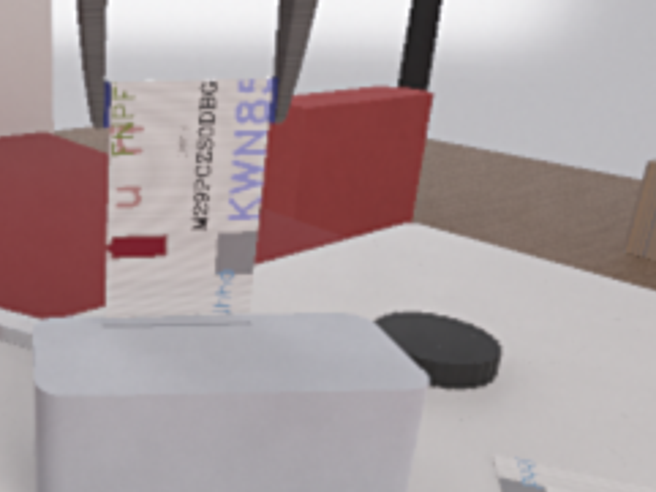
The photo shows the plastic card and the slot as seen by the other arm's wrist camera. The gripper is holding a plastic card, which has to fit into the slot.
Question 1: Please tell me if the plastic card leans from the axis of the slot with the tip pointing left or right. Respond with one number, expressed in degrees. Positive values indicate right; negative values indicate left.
0
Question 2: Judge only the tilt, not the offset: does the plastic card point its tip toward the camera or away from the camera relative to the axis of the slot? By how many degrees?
0 deg
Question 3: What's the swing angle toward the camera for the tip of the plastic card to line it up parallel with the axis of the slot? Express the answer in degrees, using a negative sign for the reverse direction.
0
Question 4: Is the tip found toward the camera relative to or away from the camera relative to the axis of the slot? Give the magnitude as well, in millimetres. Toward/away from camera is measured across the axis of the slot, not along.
Unclear from this view: somewhere between 7 mm toward and 3 mm away. I'd look again from closer, or from another side.
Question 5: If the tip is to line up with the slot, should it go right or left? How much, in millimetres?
0 mm
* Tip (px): (177, 315)
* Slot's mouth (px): (176, 324)
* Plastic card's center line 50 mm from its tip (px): (185, 185)
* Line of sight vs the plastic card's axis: 65 deg
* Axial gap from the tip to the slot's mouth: 5 mm
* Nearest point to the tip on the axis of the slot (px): (176, 313)
